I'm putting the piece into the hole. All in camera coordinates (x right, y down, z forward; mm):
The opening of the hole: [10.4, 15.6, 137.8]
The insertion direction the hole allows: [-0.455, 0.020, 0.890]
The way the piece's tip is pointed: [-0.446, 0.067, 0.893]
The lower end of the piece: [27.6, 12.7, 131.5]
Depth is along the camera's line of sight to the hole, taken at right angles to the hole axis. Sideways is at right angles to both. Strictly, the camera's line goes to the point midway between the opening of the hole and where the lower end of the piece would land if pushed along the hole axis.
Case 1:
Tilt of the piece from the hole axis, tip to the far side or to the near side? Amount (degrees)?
far side, 1°
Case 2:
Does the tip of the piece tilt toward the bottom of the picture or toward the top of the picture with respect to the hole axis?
down
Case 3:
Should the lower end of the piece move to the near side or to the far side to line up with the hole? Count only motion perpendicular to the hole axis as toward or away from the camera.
near side
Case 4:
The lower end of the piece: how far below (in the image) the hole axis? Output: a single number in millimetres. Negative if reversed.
-4.4
